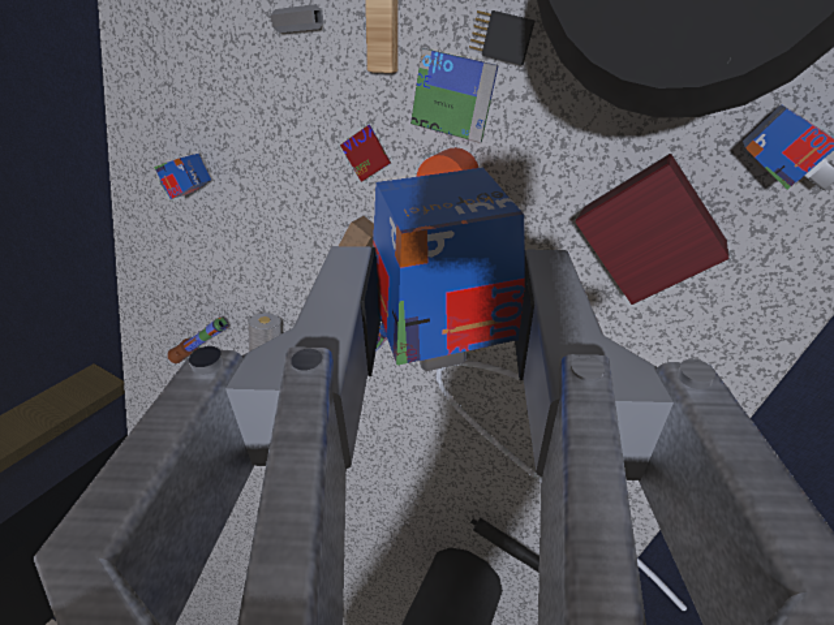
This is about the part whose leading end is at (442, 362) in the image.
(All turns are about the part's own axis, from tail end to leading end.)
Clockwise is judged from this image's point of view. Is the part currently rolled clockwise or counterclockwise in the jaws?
counterclockwise
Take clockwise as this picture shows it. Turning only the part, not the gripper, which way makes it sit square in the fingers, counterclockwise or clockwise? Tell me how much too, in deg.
clockwise, 19 degrees
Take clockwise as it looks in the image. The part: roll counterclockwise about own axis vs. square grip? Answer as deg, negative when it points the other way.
19
